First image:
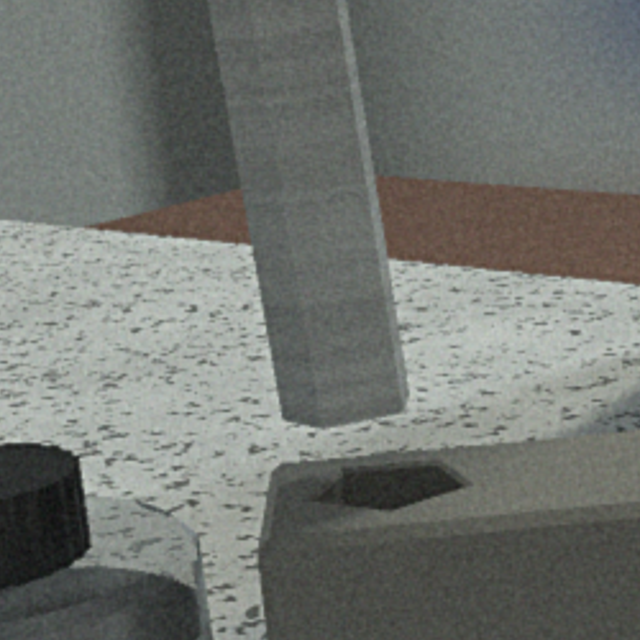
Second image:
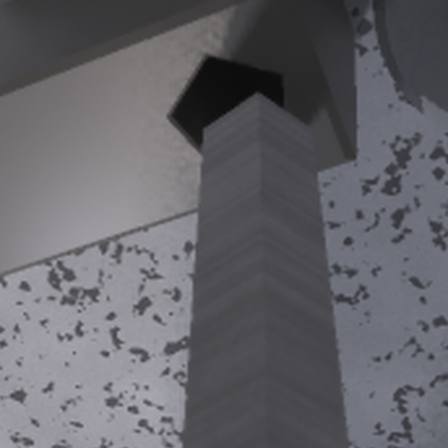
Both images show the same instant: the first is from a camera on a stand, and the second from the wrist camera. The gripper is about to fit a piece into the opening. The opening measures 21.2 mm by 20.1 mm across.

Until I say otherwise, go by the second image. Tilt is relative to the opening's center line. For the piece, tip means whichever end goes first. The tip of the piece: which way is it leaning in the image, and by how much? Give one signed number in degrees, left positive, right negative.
5°

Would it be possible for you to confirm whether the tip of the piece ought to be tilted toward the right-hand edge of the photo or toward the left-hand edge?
It ought to be tilted toward the right-hand edge.

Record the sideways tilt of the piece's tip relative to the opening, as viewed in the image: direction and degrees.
Left, 5°

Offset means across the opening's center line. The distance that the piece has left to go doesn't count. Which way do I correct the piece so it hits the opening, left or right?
left

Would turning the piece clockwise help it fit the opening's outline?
No.

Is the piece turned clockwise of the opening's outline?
Yes.
